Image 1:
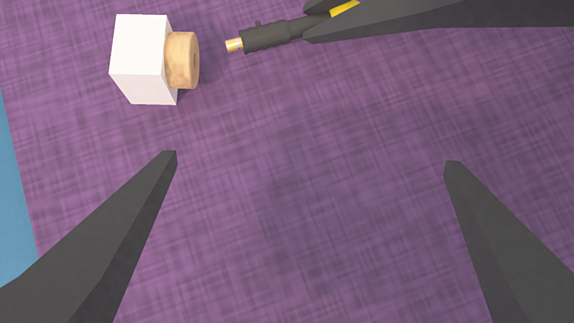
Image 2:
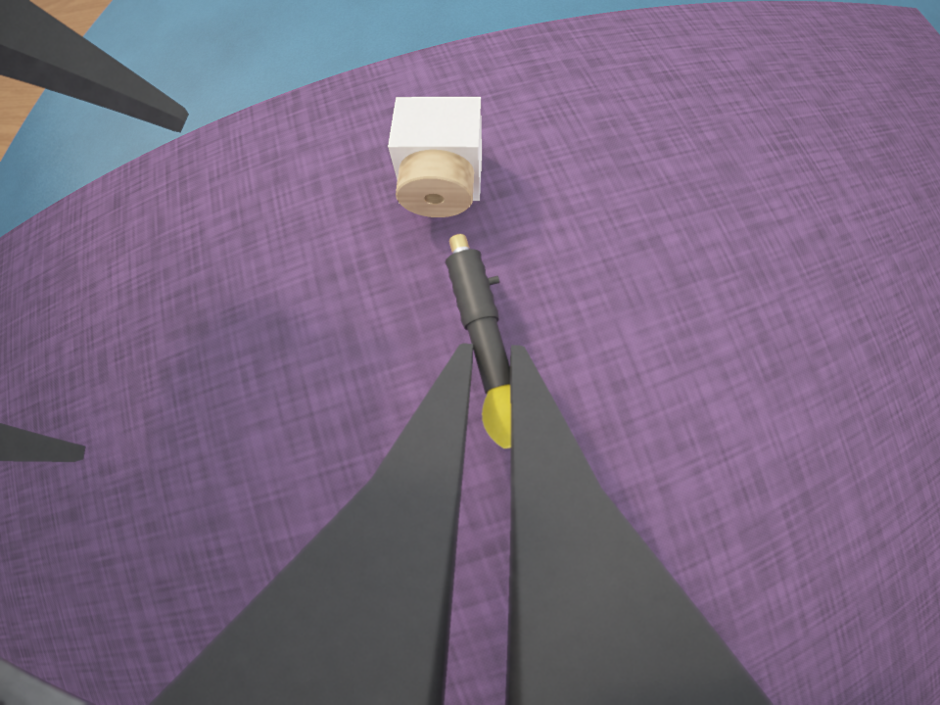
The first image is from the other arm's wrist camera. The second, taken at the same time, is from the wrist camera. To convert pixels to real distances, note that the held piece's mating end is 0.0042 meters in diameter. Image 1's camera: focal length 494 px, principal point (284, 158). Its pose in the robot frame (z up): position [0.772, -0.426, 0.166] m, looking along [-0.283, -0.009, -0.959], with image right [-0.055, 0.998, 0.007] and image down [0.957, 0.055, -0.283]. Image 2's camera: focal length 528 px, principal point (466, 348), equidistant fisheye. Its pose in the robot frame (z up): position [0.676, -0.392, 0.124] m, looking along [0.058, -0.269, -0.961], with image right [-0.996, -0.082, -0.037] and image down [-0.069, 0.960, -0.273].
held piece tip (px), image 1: (226, 46)
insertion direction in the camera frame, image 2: [0.05, -0.96, 0.27]
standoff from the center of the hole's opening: 10.3 mm
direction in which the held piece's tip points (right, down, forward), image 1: [-0.96, 0.27, -0.07]
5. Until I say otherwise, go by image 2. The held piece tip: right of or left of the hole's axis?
right
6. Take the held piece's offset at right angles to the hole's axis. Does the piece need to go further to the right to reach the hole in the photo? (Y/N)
N
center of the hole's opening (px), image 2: (434, 199)
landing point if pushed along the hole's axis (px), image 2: (459, 201)
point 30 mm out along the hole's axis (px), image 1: (282, 62)
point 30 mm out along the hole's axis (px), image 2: (424, 314)
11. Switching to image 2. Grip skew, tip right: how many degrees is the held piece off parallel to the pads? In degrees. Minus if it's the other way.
-17
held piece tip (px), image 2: (457, 238)
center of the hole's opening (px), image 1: (194, 60)
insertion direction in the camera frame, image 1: [-1.00, -0.02, 0.00]
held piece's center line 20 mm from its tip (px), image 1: (282, 32)
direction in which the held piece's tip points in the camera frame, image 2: [-0.25, -0.92, 0.29]
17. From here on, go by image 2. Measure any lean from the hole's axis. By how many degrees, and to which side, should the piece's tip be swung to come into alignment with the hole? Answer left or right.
17 degrees, right
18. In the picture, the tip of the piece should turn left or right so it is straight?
right
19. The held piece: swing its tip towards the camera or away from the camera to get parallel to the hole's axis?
towards
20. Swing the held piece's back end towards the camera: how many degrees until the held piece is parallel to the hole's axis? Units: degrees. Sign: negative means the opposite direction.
-3
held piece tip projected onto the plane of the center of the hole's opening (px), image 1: (196, 46)
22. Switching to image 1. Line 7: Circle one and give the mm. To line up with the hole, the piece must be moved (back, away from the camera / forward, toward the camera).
Forward, toward the camera, 3.9 mm
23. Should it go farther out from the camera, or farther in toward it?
Farther in toward the camera, 3.9 mm.
